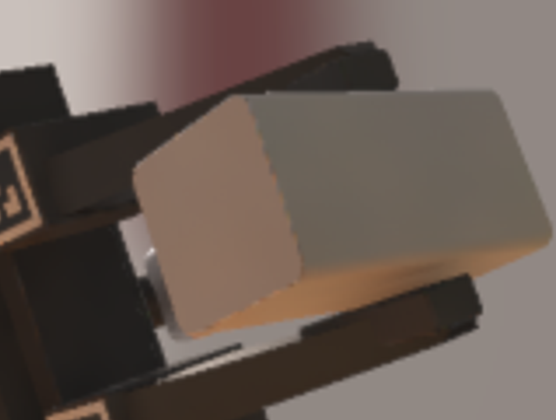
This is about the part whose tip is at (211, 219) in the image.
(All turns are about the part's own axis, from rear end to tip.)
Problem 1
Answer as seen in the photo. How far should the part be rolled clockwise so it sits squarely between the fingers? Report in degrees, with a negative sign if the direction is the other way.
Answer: 6.2
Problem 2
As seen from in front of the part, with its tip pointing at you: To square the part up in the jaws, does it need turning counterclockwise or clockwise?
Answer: Clockwise
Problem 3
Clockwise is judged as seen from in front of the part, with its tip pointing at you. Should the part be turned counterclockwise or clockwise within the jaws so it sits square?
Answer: Clockwise
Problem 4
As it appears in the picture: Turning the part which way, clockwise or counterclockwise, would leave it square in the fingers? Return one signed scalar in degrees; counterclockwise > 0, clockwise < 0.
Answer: -6.2
